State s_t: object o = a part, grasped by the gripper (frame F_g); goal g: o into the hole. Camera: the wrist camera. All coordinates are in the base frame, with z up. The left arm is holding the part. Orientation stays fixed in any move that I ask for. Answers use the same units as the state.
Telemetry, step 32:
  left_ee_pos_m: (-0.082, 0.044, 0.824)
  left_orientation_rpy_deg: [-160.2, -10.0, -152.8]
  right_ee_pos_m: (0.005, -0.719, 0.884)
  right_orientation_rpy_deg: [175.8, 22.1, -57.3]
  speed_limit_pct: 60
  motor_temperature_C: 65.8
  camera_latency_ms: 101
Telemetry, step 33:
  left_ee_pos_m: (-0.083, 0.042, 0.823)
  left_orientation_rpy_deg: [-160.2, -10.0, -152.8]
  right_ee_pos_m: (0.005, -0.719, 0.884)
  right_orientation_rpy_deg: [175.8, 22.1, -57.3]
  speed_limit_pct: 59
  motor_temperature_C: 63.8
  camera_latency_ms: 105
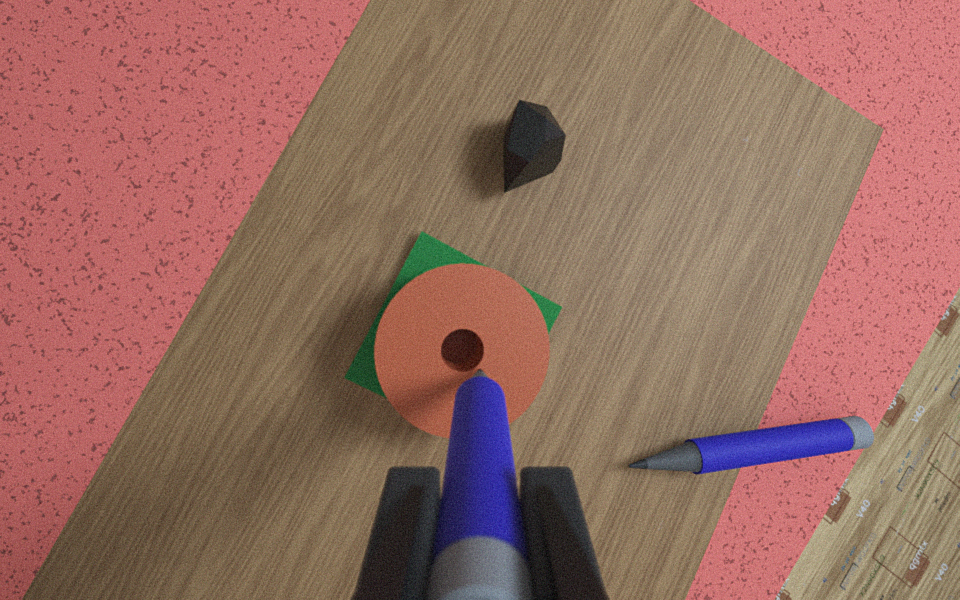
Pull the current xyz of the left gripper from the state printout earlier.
(-0.083, 0.042, 0.823)
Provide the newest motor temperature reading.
63.8 C
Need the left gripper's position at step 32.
(-0.082, 0.044, 0.824)
